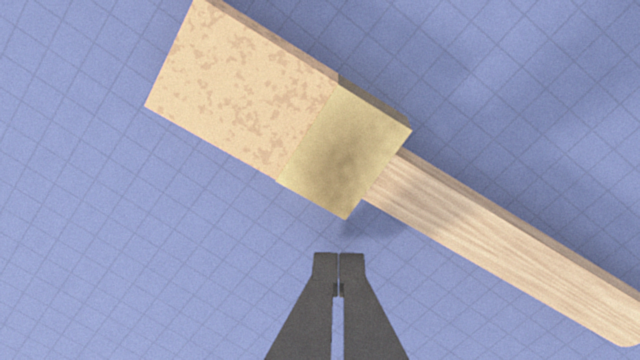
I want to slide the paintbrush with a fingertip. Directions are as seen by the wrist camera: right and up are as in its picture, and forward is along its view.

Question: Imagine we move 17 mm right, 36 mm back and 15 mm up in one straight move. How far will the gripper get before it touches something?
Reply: All the way
